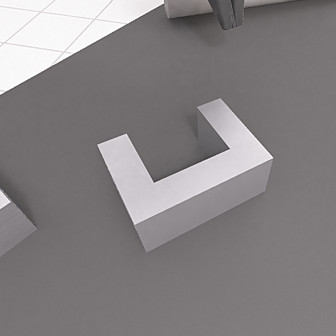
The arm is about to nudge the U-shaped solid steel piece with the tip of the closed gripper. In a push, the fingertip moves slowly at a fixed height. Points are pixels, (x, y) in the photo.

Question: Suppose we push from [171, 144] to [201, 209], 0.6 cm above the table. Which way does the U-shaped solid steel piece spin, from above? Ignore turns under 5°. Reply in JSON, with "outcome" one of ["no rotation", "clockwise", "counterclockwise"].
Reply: {"outcome": "no rotation"}
